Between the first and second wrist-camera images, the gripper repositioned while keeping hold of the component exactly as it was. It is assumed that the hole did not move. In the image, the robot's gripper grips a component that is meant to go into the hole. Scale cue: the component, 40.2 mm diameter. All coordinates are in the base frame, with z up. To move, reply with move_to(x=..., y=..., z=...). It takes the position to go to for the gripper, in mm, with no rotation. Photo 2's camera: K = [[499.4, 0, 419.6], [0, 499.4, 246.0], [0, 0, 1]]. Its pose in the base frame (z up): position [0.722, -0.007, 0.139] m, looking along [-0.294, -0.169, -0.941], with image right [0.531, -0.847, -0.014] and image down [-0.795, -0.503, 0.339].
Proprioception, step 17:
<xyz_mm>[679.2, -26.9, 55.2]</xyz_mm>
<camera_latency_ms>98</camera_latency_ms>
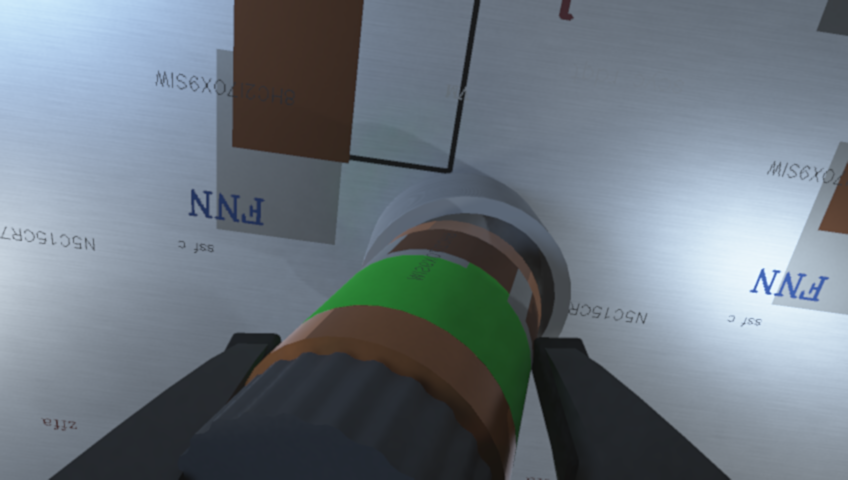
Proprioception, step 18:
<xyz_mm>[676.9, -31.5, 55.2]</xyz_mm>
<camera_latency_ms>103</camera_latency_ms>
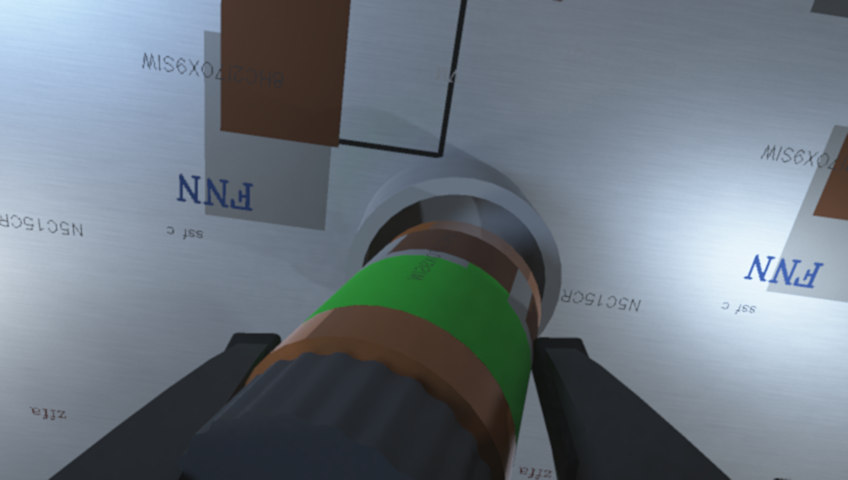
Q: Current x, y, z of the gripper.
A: [676.9, -31.5, 55.2]
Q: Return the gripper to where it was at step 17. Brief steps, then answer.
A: Now at [676.9, -31.5, 55.2]
Move by [2.3, 4.6, 0.0]
x: 676.9 + 2.3 = 679.2
y: -31.5 + 4.6 = -26.9
z: 55.2 + 0.0 = 55.2
So: move_to(x=679.2, y=-26.9, z=55.2)
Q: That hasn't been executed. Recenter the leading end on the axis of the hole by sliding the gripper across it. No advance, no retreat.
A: move_to(x=678.2, y=-30.5, z=55.2)
